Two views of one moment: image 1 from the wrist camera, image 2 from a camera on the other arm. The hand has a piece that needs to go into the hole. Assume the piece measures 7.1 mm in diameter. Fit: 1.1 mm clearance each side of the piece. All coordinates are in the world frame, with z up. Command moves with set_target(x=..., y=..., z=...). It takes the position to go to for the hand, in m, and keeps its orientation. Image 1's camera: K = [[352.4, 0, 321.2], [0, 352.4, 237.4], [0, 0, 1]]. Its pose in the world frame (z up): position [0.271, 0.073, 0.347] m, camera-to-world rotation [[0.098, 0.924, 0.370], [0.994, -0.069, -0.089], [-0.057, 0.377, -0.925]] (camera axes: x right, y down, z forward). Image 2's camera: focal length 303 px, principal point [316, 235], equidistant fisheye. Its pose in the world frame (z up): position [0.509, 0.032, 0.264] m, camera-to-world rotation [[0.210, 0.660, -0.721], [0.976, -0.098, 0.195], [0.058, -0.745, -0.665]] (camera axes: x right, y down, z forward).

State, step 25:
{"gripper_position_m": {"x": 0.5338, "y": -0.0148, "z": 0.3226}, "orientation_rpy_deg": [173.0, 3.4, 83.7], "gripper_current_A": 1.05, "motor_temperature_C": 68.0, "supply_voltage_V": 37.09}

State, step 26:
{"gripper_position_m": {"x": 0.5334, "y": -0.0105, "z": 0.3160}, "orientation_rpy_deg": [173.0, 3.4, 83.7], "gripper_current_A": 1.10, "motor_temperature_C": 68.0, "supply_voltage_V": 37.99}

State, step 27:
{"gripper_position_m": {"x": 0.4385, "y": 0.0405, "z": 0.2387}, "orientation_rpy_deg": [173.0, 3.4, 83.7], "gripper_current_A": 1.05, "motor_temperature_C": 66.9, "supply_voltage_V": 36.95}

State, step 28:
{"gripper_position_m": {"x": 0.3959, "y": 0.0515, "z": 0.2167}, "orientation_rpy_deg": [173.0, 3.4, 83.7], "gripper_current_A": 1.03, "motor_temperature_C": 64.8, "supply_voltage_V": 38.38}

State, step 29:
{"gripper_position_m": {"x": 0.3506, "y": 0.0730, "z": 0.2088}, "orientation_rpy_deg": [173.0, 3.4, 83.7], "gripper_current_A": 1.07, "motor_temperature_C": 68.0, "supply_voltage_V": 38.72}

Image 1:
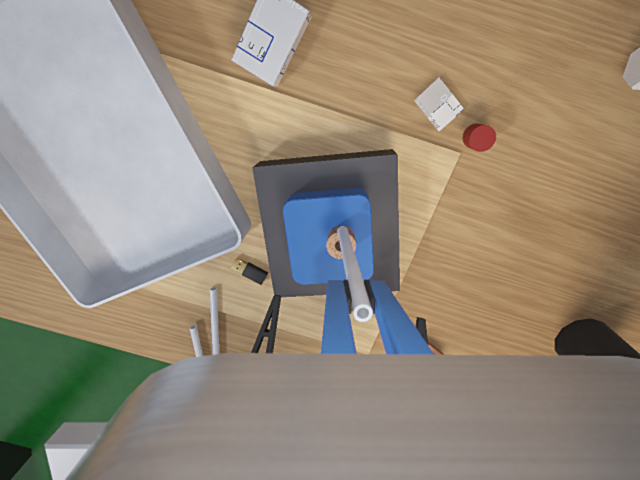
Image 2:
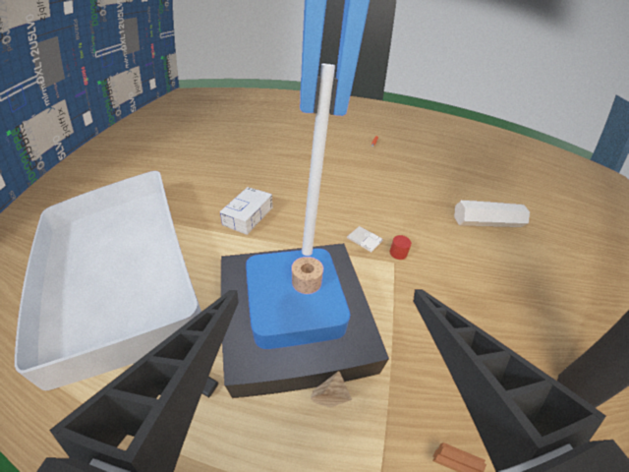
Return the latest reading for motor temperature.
68.0 C
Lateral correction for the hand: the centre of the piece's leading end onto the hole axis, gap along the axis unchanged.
set_target(x=0.3633, y=0.0710, z=0.2088)
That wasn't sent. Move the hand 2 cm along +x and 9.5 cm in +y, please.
set_target(x=0.3706, y=0.1680, z=0.2088)
